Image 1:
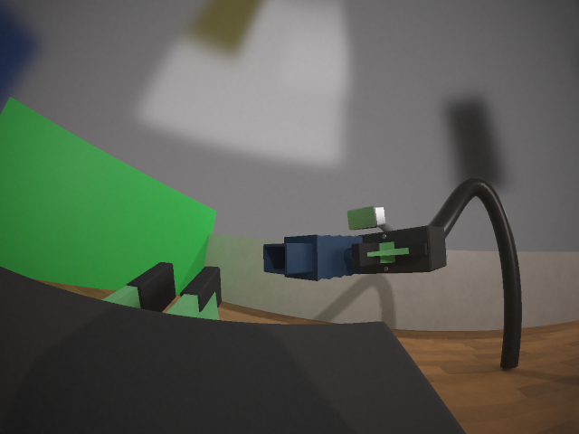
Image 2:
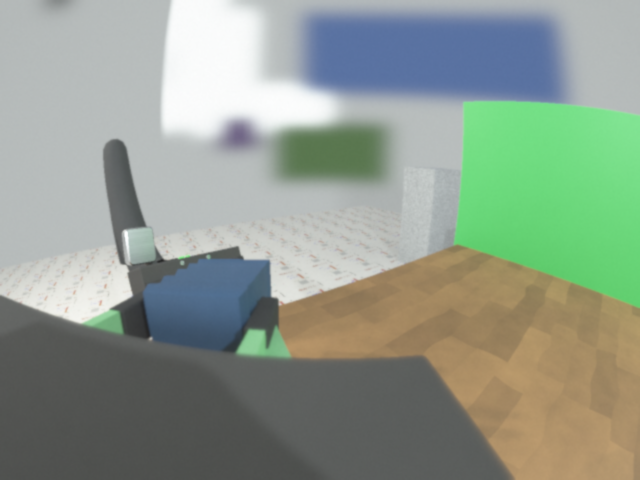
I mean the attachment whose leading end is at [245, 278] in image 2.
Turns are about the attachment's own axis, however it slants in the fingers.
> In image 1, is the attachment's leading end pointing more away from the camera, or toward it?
toward

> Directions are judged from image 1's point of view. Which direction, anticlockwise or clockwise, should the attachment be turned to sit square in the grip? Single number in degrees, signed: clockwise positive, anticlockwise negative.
-2
